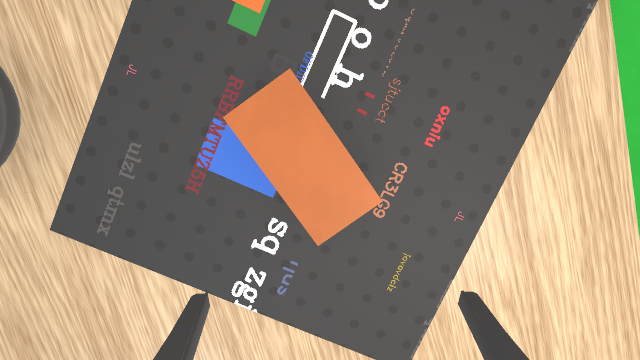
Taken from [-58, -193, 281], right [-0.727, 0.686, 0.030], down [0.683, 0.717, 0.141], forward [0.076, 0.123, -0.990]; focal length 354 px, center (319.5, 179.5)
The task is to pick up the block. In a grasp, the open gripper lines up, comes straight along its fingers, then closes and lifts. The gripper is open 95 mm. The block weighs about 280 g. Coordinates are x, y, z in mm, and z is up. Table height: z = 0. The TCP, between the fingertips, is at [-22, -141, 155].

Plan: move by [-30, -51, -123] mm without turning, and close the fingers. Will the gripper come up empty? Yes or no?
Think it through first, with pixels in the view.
Open fingertips: [236, 136] and [371, 137]
Their height above the table: 32 mm
Way in: clear.
The fingers overlap it by 34 mm from their tips.
Width at the pads: 70 mm
Once gripped, the pads press on it about 10° from head-on.
Weight: about 280 g
Center of mass: [305, 156]
The pads can hold that.
Answer: No
